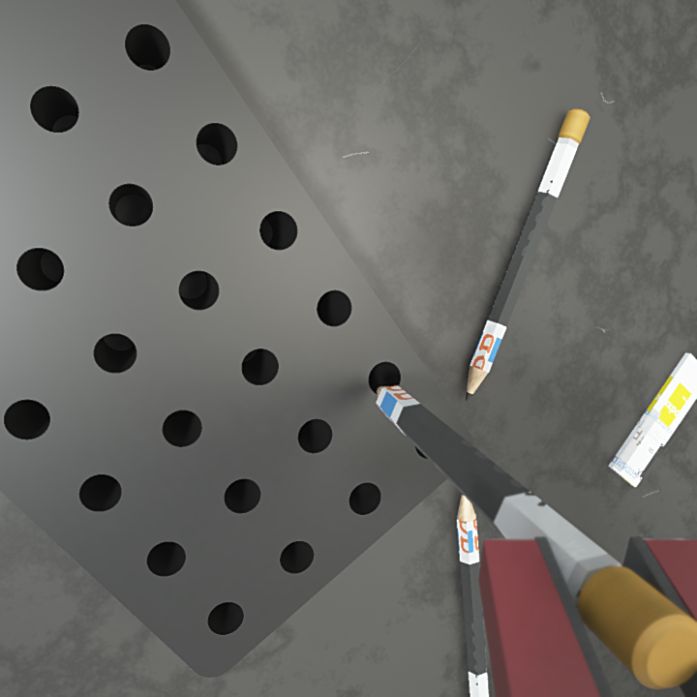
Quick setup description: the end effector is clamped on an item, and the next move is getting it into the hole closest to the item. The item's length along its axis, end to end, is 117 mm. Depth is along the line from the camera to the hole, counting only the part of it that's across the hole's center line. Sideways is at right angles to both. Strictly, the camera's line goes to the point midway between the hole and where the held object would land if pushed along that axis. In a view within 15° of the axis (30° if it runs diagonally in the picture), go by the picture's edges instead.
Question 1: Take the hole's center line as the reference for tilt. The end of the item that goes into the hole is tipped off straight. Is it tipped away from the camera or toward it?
away
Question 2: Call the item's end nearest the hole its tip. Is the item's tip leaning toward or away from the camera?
It's leaning away from the camera.
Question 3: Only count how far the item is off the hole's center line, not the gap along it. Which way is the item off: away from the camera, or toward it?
toward
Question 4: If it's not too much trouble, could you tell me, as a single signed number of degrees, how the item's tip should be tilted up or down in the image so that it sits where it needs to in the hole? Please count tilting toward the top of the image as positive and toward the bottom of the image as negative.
-3.5°
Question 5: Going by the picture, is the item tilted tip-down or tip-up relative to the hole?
tip-up
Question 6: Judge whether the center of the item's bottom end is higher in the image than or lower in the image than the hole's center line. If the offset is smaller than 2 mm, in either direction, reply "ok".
Lower
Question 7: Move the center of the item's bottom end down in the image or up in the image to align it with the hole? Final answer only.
Up
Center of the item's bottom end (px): [378, 388]
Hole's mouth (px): [384, 378]
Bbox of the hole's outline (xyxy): [368, 361, 400, 395]
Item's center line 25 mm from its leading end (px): [404, 412]
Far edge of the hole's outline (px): [398, 386]
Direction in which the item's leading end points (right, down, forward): [-0.21, -0.18, 0.96]
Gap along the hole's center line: 3.8 mm
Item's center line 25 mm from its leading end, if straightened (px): [414, 410]
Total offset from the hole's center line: 3.9 mm
